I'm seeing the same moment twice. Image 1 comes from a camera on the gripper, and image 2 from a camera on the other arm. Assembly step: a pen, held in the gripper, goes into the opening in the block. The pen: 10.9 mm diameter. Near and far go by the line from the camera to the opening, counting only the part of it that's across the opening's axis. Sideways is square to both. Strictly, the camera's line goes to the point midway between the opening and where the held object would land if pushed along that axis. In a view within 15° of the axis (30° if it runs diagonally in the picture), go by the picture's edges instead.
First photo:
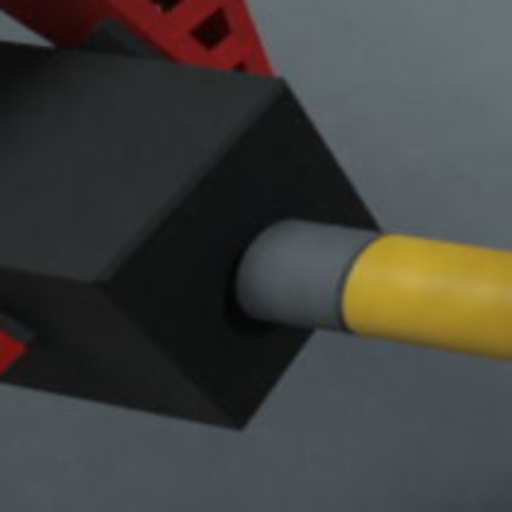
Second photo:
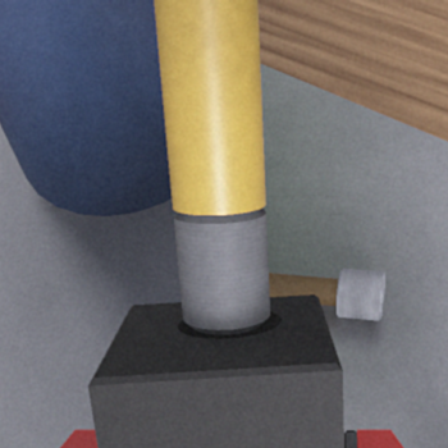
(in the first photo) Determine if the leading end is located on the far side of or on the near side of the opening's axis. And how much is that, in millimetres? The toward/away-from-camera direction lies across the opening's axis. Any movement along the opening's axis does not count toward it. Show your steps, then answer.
The first photo: leading end at (271, 267), opening at (273, 277)
The second photo: leading end at (227, 322), opening at (229, 322)
Let g be the gap along the axis, d the offset away from the first photo's camera, and s the offset downward in the first photo
s ≈ -1.0 mm
In the first photo it looks -0.5 mm out along the axis: 0.77 g + 0.63 d = -0.5
In the second photo it looks 0.0 mm out along the axis: 0.96 g + 0.26 d + 0.12 s = 0.0
Solving: g = 0.5 mm, d = -1.4 mm
So: near side, 1.4 mm
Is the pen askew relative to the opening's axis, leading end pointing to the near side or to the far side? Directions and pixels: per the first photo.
far side
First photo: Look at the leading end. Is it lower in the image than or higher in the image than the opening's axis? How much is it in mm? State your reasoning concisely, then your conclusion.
Leading end at (271, 267), opening at (273, 277)
Gap along the axis ≈ 0.6 mm
Pushed straight in, it lands at (267, 267)
Its miss has a component of 9.9 px toward the top of the picture
Scale that way ≈ 9.59 px/mm
Offset = 9.9 / 9.59 = 1.0 mm
So: higher, 1.0 mm
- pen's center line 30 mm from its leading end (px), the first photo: (504, 305)
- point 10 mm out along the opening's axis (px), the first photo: (350, 291)
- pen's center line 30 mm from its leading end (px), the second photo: (210, 63)
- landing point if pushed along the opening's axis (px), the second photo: (227, 326)
